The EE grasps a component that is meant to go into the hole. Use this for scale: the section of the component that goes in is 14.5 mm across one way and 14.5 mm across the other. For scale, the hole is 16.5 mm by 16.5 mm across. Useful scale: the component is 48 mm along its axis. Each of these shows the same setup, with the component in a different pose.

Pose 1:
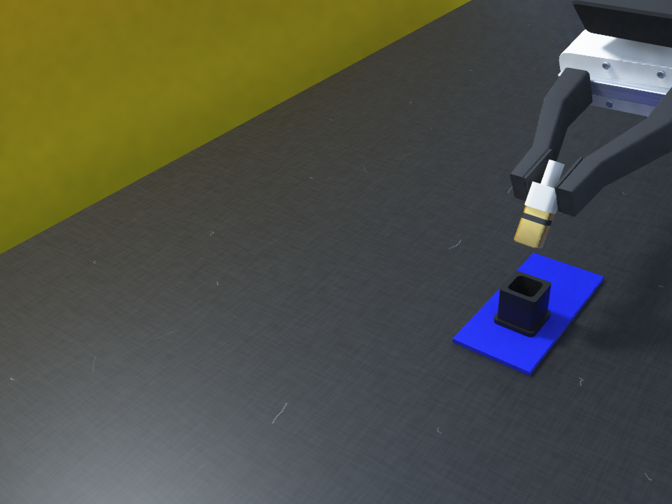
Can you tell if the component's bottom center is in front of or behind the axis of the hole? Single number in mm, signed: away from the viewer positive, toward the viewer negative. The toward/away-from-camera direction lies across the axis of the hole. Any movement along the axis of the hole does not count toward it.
-2.9
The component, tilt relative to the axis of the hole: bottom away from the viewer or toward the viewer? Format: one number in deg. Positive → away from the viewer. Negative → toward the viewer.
-28.4

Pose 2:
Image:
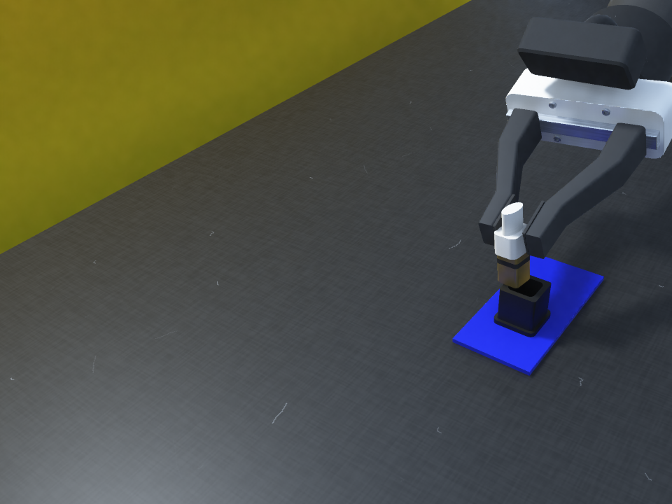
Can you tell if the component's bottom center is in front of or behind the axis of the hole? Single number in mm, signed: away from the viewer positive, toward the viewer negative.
3.3
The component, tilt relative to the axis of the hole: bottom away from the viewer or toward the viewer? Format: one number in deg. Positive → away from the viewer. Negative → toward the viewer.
-2.9

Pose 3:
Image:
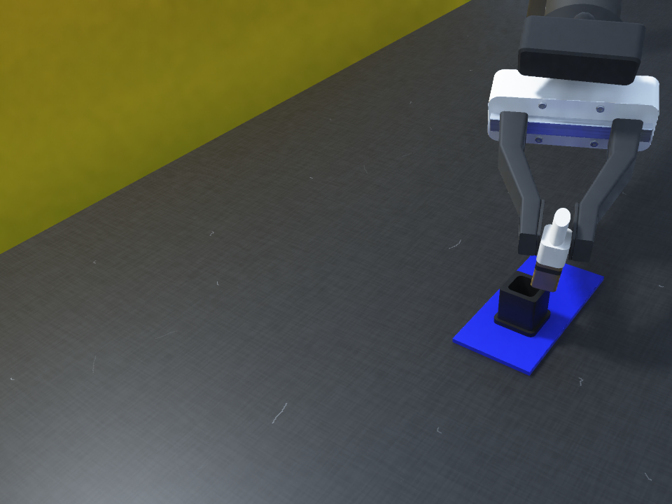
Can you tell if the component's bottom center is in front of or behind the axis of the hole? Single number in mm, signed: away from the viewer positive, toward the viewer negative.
-4.0
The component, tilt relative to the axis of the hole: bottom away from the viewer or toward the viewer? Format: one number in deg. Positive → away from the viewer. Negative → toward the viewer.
6.3

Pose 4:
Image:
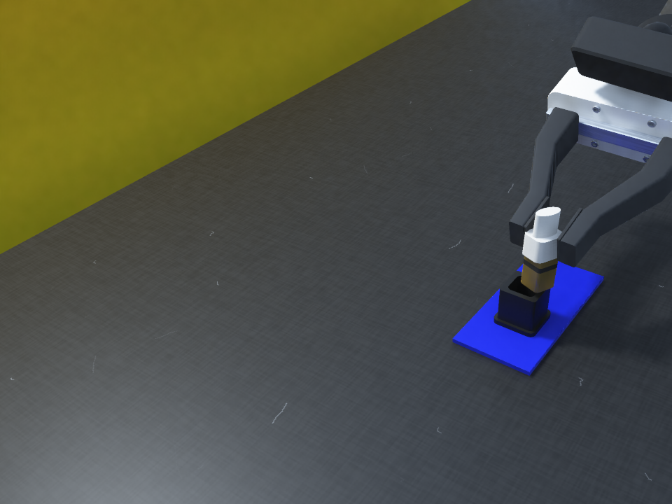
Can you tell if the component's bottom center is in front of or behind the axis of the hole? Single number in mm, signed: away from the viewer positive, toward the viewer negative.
-1.7
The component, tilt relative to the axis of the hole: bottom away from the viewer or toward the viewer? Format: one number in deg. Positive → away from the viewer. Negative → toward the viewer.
-3.9

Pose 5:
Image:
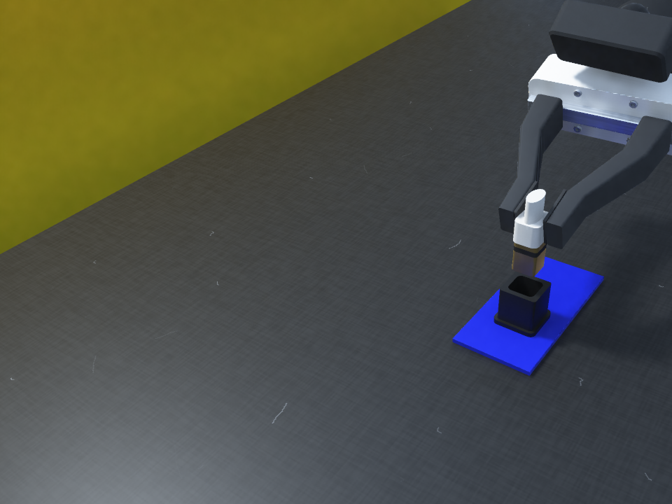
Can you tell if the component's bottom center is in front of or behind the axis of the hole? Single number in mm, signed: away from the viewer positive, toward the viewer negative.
0.0
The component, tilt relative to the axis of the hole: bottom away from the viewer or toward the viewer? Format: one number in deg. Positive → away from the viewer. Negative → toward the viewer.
0.0

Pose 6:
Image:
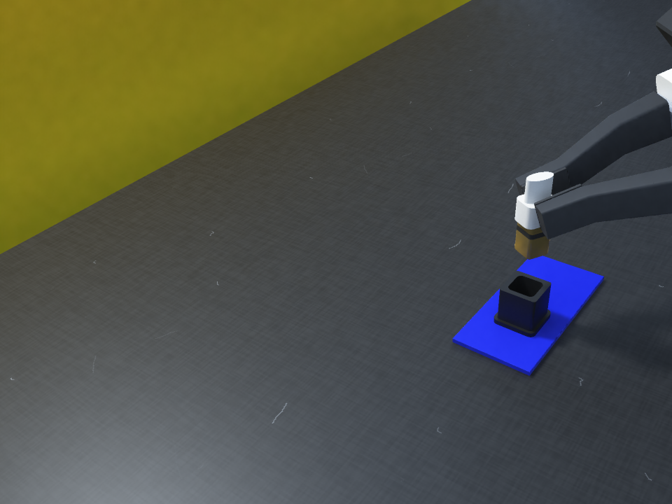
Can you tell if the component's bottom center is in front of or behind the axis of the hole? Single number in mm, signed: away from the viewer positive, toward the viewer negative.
1.9
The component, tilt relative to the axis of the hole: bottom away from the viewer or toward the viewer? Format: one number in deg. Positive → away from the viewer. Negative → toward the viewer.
-0.6
